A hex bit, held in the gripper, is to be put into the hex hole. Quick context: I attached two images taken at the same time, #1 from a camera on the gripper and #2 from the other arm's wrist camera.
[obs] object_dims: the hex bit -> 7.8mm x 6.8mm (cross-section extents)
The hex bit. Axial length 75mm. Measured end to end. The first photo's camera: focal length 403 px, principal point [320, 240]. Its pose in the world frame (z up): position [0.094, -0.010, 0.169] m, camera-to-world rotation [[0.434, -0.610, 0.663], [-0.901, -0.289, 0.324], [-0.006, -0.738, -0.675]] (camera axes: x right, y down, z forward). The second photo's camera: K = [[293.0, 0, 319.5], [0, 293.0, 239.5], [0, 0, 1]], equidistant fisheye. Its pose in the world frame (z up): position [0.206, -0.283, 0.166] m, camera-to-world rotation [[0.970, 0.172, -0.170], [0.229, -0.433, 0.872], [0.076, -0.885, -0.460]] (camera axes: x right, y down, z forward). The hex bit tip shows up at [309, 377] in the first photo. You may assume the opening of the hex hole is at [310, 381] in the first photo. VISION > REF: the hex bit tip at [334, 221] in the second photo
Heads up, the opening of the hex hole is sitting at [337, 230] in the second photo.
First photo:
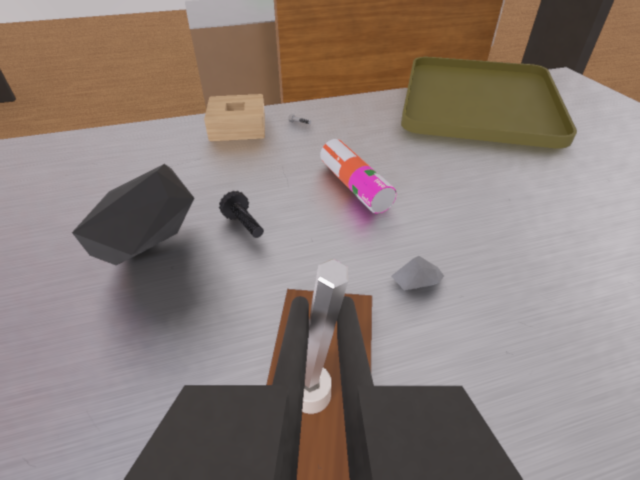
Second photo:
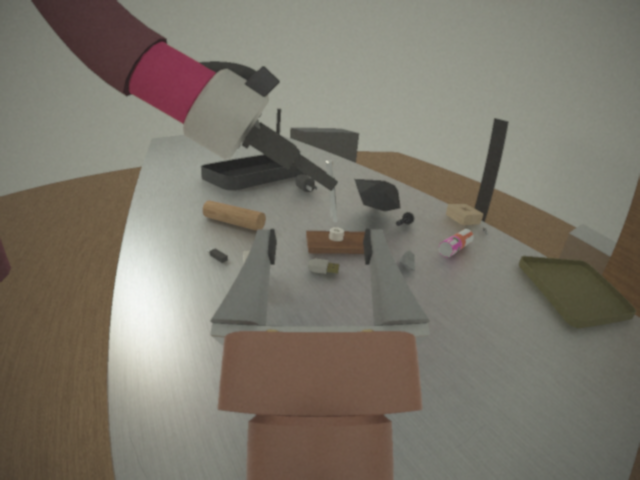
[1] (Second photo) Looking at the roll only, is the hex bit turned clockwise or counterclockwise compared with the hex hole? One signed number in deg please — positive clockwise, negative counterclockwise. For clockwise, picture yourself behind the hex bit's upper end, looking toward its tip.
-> -6
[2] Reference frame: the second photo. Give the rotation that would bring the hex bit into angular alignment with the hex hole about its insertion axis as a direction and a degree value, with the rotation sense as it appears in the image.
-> clockwise 6 deg
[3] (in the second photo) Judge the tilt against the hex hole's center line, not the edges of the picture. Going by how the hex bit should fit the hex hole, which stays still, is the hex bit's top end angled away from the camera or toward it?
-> The top end is angled 9 degrees toward the camera.
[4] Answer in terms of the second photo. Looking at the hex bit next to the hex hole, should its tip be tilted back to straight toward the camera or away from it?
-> Its tip should be tilted back toward the camera.
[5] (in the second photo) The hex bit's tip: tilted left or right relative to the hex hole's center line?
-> right
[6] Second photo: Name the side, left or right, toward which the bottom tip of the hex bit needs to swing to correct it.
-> left
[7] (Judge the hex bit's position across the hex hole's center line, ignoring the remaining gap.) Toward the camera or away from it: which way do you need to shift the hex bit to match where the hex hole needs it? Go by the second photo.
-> Away
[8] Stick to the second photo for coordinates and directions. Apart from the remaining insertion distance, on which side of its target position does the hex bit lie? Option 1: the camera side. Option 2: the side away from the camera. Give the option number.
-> 1
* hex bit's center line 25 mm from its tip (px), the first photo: [314, 353]
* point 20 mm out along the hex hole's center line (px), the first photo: [309, 354]
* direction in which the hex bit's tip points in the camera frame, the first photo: [-0.09, 0.59, 0.80]
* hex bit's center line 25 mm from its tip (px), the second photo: [332, 202]
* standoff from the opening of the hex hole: 0.011 m
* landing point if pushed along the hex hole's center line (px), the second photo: [333, 230]
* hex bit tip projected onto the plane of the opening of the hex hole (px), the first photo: [309, 392]
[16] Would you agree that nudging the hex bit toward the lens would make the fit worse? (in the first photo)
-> Yes
